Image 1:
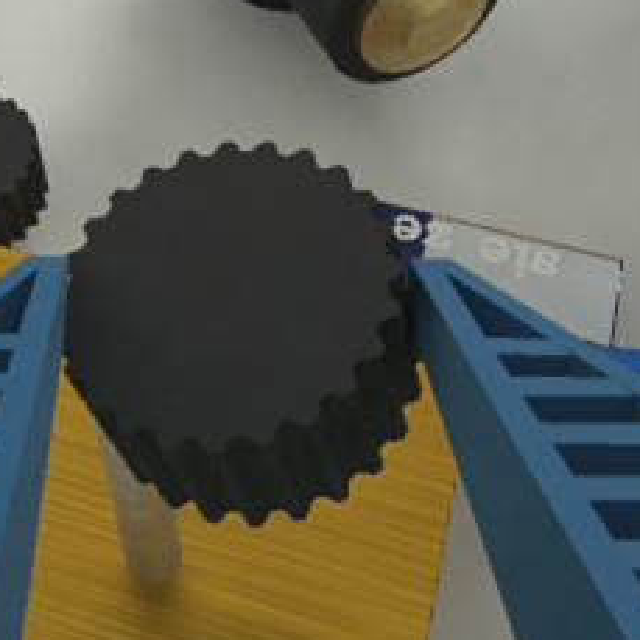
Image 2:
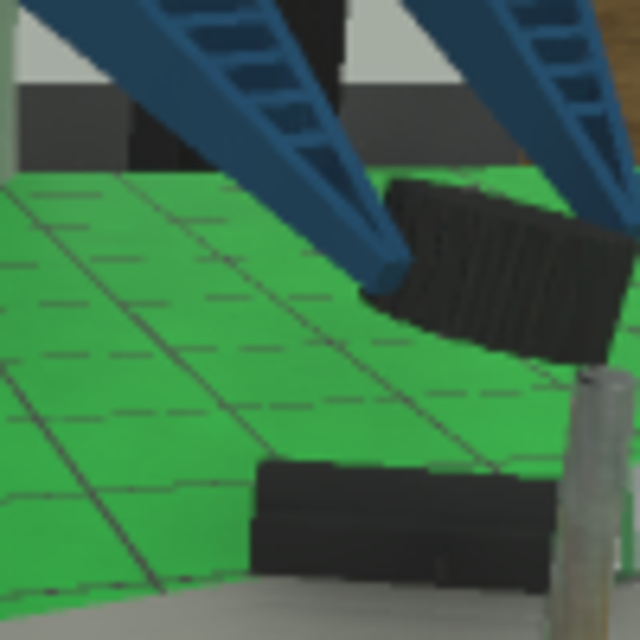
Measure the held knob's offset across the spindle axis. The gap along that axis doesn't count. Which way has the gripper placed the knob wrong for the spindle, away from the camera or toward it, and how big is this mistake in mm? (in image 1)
Toward the camera, 8.6 mm.

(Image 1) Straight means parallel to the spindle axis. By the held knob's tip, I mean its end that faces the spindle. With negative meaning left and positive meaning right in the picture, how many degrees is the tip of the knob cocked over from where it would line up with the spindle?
12°

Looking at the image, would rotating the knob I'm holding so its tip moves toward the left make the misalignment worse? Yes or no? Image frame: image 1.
No

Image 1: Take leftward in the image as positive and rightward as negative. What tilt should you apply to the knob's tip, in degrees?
12°

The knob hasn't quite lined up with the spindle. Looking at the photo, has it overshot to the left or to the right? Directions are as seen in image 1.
It has overshot to the right.

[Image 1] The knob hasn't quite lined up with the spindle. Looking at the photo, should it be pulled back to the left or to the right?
It should be pulled back to the left.

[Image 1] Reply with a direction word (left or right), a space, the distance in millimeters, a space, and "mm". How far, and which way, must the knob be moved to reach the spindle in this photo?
left 15.0 mm
